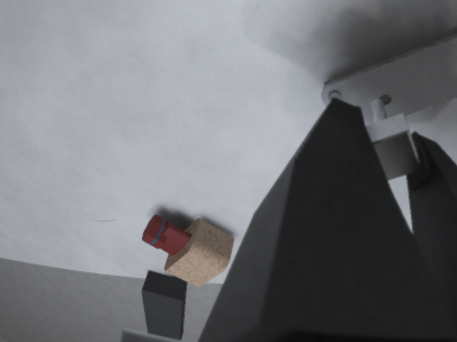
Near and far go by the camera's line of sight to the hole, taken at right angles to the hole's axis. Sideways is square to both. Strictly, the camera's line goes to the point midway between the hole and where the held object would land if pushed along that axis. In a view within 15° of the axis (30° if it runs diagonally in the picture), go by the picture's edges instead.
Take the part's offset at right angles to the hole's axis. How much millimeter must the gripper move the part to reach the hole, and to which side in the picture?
3.3 mm to the right

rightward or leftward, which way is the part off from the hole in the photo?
leftward

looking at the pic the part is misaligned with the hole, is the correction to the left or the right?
to the right

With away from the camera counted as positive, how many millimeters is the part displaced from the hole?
-15.8 mm

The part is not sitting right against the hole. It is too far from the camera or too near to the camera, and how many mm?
Too near to the camera, by 15.8 mm.
